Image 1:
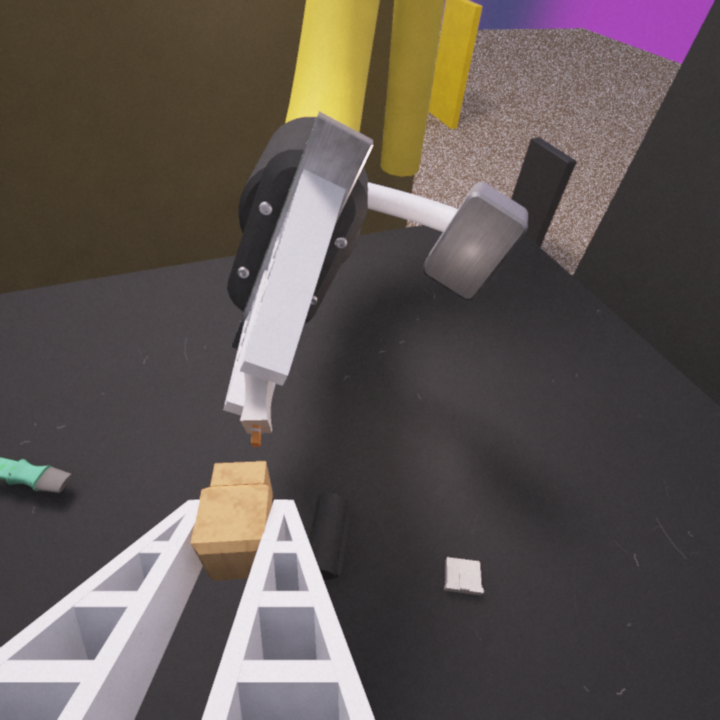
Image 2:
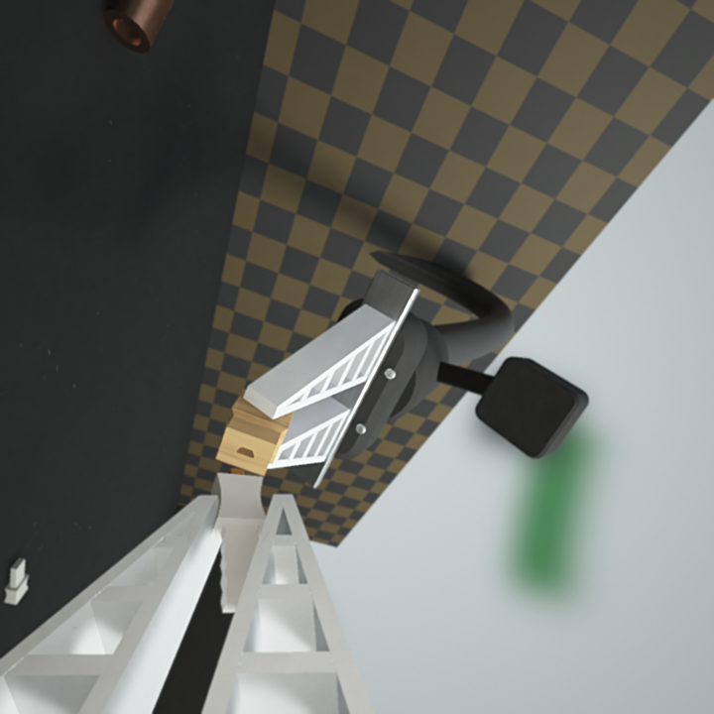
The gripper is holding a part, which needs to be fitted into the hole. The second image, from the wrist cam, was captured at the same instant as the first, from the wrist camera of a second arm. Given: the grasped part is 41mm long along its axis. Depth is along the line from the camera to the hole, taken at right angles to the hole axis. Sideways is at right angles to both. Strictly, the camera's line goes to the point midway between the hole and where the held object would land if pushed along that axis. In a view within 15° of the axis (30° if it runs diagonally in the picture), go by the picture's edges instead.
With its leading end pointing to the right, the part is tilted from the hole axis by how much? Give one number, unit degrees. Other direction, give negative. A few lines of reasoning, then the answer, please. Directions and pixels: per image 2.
Leading end at (236, 470)
30 mm back along its center line: (241, 560)
If it were straight, that would be at (197, 553)
The difference has a component of 43.0 px to the right
At about 4.27 px/mm, that's 43.0 / 4.27 = 10.1 mm
Its back end leans asin(10.1 / 30) = 20° that way, so its leading end points to the left
Answer: -20

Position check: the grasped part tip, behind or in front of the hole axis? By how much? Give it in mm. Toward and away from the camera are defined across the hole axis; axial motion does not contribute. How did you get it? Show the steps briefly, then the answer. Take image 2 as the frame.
Image 2: leading end at (236, 470), hole at (245, 452)
Image 1: leading end at (255, 444), hole at (245, 479)
Let g be the gap along the axis, d the offset away from image 2's camera, and s the offset to the right in image 2
s ≈ -0.2 mm
In image 2 it looks 6.0 mm out along the axis: 0.64 g + 0.77 d = 6.0
In image 1 it looks 10.1 mm out along the axis: 0.85 g - 0.14 d + 0.5 s = 10.1
Solving: g = 11.7 mm, d = -1.9 mm
Answer: in front, 1.9 mm
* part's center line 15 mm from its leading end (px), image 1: (258, 398)
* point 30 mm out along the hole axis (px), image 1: (255, 399)
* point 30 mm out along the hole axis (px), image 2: (213, 521)
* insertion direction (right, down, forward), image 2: [0.04, -0.41, 0.91]
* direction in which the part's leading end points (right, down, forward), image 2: [-0.27, -0.50, 0.82]
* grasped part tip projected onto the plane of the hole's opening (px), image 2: (247, 447)
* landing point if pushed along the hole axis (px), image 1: (251, 478)
